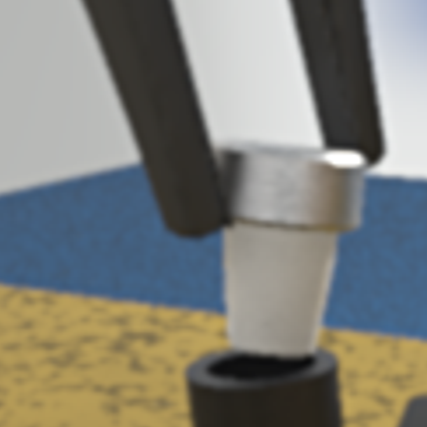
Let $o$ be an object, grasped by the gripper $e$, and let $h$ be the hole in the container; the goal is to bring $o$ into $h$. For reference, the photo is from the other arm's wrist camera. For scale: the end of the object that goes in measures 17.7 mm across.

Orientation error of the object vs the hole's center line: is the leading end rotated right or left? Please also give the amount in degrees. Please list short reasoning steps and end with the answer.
Leading end at [271, 347]
30 mm back along its center line: [286, 164]
If it were straight, that would be at [252, 165]
The difference has a component of 34.8 px right
At about 6.41 px/mm, that's 34.8 / 6.41 = 5.4 mm
Its back end leans asin(5.4 / 30) = 10° that way, so its leading end points left
Answer: 10 degrees left
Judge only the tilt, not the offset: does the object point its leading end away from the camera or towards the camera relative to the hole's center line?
towards
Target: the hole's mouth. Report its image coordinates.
[261, 364]
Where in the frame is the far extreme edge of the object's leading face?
[270, 340]
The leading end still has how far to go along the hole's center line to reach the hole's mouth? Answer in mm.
2.7 mm
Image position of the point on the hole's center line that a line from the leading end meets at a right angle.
[260, 348]
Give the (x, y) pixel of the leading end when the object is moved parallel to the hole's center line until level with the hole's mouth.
[273, 362]
